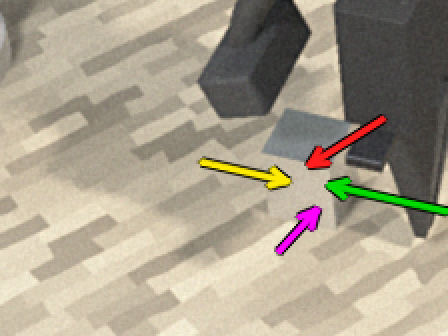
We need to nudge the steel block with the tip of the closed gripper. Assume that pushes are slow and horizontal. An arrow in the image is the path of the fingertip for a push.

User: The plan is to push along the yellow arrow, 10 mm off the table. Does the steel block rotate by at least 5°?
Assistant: No
